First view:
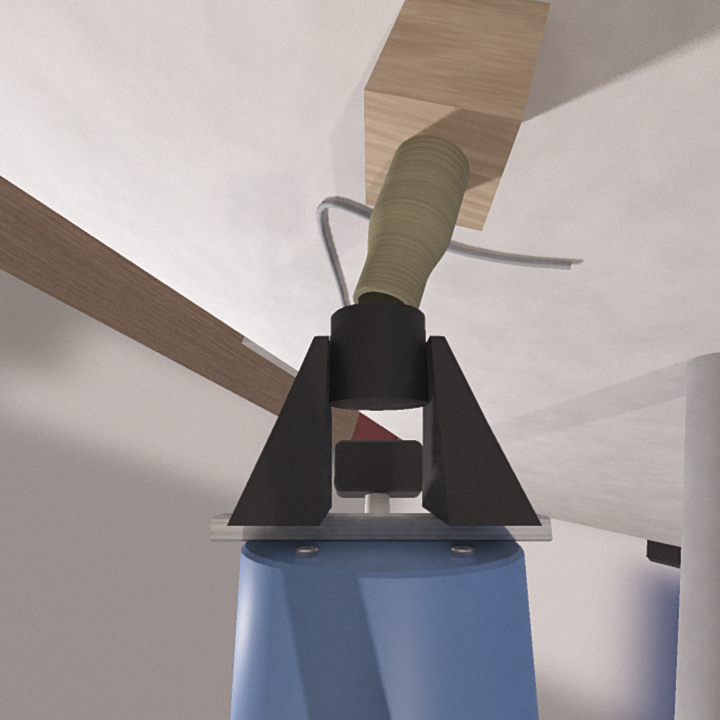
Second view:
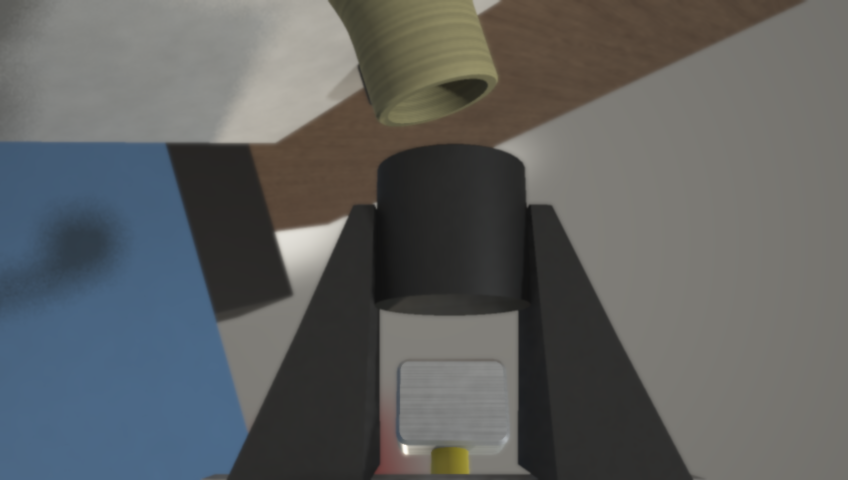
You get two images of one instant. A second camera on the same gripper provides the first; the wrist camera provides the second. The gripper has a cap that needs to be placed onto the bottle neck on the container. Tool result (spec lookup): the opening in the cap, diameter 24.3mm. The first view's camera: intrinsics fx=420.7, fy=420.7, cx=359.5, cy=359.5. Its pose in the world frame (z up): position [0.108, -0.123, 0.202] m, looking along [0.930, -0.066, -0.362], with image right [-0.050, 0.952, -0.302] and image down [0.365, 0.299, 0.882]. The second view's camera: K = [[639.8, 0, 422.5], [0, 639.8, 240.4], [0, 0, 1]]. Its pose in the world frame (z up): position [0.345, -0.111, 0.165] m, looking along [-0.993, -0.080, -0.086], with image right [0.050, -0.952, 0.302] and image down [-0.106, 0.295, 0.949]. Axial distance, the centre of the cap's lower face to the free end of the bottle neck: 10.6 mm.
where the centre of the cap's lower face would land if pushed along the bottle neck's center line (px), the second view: [434, 120]
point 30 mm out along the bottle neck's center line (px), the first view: [357, 387]

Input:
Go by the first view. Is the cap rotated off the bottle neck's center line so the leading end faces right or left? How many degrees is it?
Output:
left, 18°

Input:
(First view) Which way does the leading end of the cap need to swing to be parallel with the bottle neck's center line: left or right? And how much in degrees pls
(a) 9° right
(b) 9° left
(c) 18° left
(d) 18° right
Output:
d
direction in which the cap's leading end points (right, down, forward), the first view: [0.00, -0.97, 0.24]
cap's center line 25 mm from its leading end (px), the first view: [378, 399]

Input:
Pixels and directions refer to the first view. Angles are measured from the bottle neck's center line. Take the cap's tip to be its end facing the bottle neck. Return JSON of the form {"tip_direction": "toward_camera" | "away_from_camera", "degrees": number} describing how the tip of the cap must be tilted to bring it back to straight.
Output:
{"tip_direction": "away_from_camera", "degrees": 7}
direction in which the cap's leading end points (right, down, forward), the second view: [0.00, -0.97, 0.24]

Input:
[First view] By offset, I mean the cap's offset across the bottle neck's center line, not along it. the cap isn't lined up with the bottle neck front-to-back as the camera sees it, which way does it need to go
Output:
back, away from the camera

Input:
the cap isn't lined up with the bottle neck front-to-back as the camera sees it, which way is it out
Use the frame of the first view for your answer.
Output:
forward, toward the camera
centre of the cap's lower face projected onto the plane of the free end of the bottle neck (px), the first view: [387, 290]
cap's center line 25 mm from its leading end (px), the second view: [452, 298]
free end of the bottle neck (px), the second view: [438, 102]
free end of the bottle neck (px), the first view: [383, 307]
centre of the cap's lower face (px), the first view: [377, 318]
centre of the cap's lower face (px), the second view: [450, 171]
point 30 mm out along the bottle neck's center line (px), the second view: [490, 262]

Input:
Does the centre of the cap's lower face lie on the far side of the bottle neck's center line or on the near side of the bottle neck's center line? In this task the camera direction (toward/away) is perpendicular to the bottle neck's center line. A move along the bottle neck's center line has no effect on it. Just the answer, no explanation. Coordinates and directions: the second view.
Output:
far side

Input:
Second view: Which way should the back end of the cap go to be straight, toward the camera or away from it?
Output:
Away from the camera, by 11°.

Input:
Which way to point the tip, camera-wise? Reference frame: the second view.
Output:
Toward the camera.
